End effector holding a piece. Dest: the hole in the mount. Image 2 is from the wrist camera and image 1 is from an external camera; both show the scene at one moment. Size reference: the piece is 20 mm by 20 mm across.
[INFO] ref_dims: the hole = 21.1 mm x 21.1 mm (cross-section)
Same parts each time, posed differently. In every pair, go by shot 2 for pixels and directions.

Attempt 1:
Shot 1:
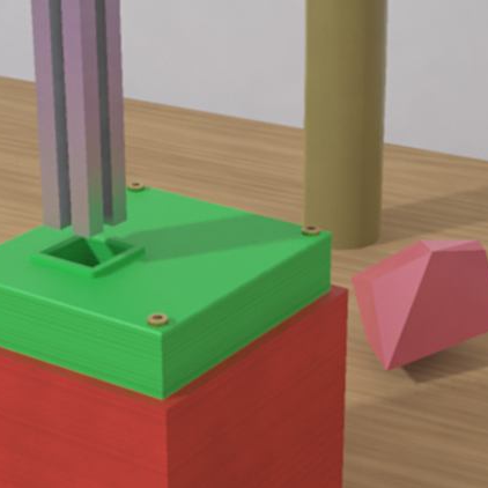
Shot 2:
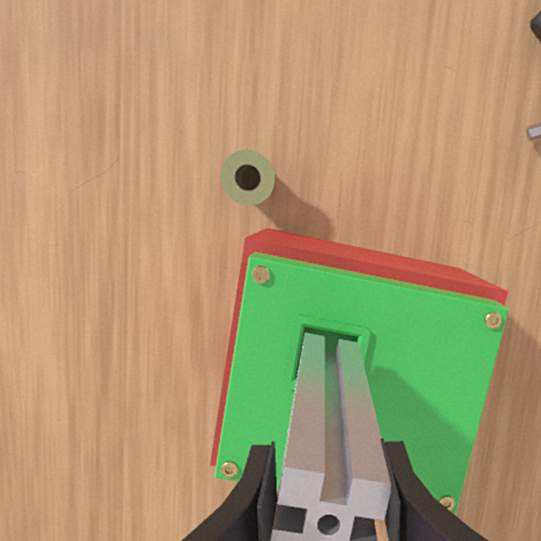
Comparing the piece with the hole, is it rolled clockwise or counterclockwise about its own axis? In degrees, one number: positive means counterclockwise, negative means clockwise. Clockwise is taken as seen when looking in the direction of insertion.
0
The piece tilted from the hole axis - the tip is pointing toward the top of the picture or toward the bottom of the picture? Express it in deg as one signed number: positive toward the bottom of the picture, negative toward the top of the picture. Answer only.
0
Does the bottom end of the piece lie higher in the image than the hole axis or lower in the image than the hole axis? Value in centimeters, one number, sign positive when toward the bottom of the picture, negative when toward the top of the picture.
0.0
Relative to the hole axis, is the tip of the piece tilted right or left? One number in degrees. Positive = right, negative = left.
0
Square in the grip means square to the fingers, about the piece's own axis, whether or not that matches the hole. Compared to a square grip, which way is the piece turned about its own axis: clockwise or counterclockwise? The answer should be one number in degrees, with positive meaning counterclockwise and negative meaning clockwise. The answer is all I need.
-12
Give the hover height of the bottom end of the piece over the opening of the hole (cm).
1.0 cm

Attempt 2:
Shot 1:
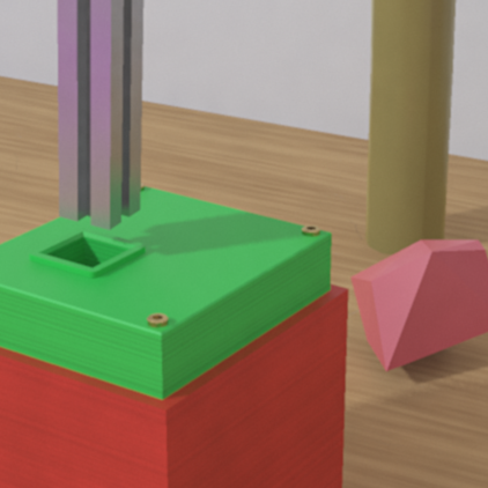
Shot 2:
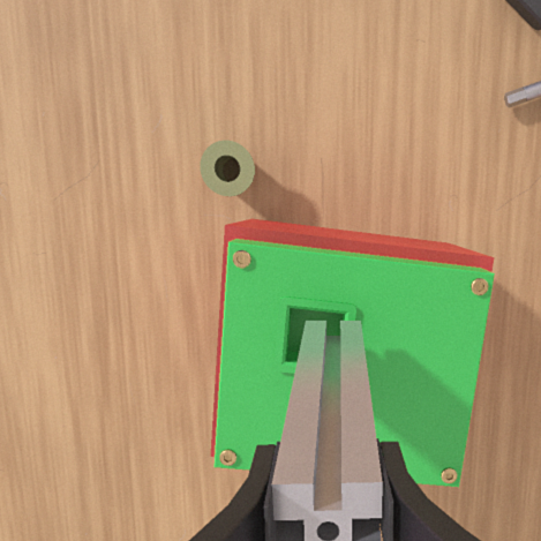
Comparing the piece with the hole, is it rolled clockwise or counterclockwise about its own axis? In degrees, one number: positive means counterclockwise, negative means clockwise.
7
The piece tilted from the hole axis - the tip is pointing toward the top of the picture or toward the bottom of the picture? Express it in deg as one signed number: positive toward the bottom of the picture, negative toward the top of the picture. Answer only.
-4
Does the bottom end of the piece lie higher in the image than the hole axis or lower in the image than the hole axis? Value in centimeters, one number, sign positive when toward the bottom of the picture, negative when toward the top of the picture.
0.1
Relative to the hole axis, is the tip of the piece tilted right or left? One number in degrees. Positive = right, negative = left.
1
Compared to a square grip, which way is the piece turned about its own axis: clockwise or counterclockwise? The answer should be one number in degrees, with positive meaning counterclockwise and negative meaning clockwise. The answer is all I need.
0
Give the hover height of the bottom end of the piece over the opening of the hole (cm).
1.1 cm
